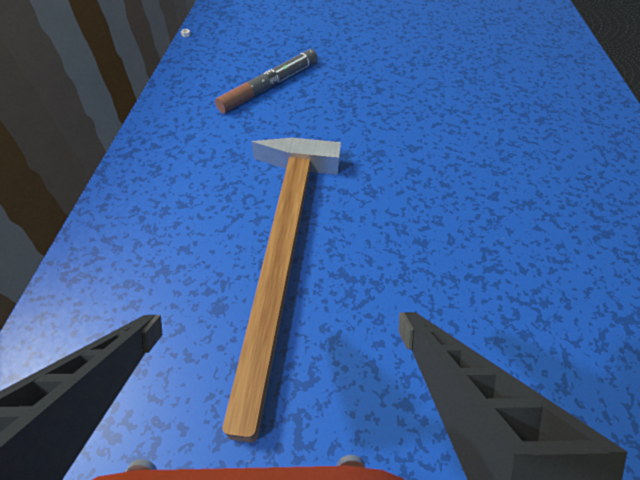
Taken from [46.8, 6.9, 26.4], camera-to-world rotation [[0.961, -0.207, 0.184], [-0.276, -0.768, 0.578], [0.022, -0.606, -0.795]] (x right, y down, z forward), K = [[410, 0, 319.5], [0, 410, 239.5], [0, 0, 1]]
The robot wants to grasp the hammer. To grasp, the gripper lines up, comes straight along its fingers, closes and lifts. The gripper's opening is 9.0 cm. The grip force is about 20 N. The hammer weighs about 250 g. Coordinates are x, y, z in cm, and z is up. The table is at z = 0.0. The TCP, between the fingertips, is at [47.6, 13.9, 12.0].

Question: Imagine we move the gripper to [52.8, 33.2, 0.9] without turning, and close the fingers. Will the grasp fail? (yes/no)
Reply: no

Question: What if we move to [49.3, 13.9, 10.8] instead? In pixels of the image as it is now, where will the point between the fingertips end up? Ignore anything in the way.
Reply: [324, 325]

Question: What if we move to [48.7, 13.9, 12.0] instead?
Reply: [310, 316]

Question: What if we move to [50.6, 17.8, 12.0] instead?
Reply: [327, 230]

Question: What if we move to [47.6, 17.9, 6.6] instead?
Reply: [270, 302]

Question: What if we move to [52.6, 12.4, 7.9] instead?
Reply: [398, 364]

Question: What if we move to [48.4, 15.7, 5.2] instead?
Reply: [295, 346]

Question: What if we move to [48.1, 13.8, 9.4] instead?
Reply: [298, 349]

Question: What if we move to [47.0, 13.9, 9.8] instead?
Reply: [269, 350]
